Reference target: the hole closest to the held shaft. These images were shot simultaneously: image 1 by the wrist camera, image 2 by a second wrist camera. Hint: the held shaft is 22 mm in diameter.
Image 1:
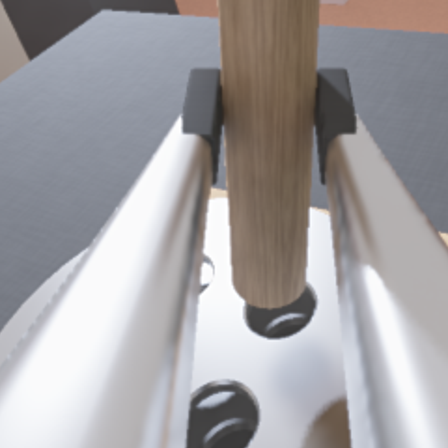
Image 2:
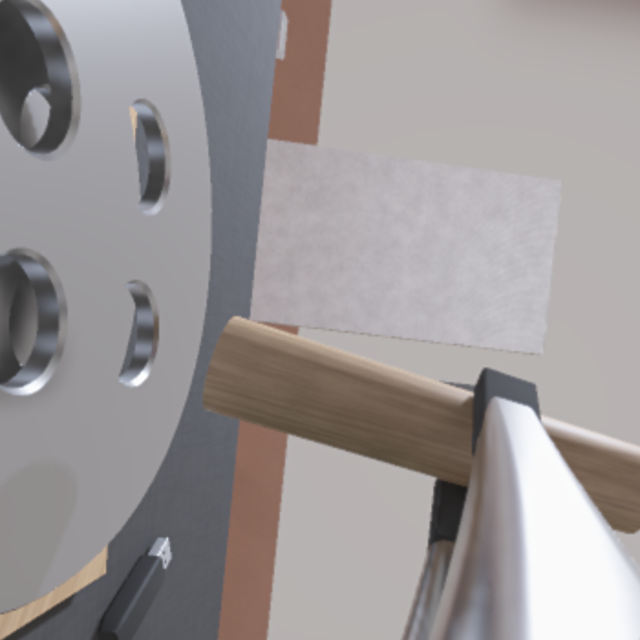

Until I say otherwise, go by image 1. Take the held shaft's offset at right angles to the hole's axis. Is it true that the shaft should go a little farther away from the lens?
Yes
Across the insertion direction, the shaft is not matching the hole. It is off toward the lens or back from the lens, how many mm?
Toward the lens, 7.1 mm.
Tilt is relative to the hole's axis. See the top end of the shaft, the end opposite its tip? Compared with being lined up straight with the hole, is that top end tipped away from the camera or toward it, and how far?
Toward the camera, 4 degrees.
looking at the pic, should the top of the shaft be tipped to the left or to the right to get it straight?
left
